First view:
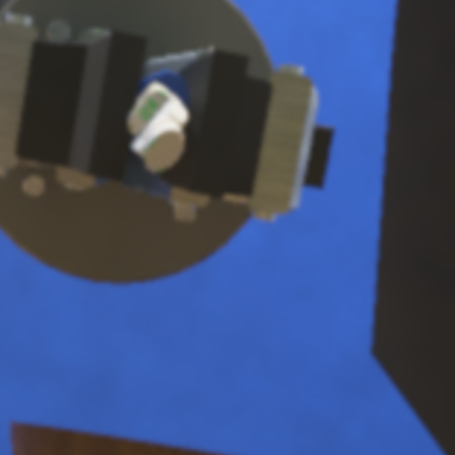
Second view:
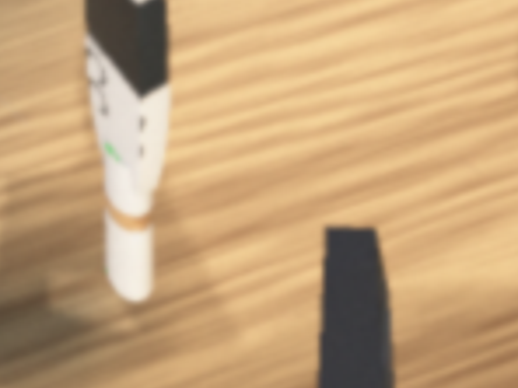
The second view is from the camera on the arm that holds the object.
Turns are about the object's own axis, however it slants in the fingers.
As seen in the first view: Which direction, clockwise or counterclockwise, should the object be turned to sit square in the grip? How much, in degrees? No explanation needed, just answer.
29° counterclockwise

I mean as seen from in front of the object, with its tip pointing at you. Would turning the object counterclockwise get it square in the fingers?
yes

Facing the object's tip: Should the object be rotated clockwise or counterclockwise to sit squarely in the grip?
counterclockwise

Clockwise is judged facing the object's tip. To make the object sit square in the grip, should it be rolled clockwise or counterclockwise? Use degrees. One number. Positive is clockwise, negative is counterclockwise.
-29
